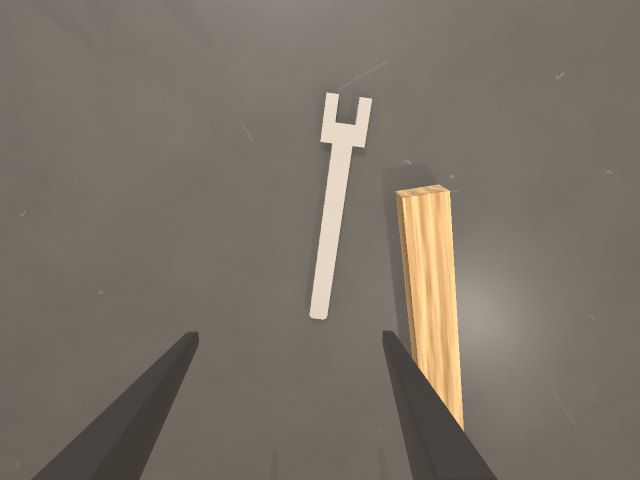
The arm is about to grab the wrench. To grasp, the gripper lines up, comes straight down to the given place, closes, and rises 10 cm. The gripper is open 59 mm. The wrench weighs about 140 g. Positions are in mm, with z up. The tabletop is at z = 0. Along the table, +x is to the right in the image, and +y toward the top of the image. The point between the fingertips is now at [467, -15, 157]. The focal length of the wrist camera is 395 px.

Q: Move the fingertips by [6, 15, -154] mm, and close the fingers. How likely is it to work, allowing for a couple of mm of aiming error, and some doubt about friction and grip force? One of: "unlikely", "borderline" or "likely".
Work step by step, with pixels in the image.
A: Open fingertips: [272, 197] and [359, 196]
Their height above the table: 2 mm
Way in: clear.
The fingers overlap it by 5 mm from their tips.
Width at the pads: 12 mm
Once gripped, the pads press on it head-on.
Weight: about 140 g
Center of mass: [333, 205], 6 mm horizontally from the middle of where it's gripped
The pads can hold that.
Answer: likely
